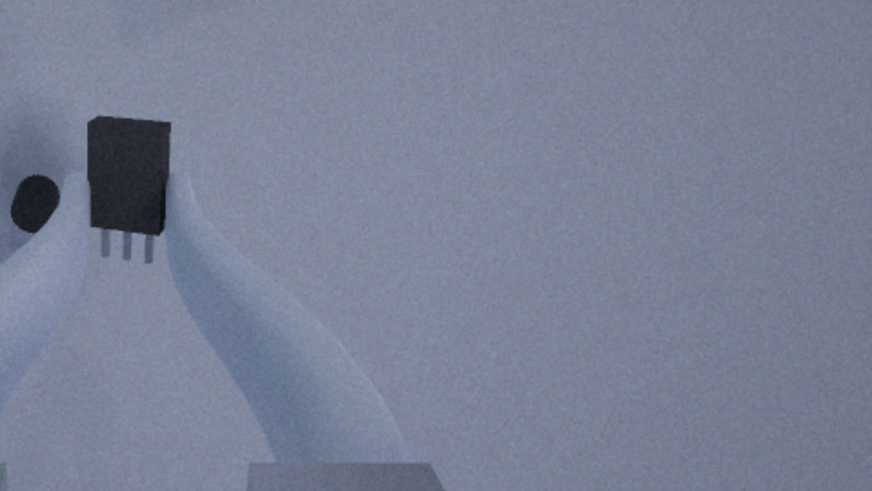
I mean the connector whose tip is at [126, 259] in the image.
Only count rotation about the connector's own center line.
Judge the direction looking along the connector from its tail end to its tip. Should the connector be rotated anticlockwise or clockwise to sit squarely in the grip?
anticlockwise
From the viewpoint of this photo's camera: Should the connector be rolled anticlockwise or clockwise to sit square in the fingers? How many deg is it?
anticlockwise, 18.4 degrees
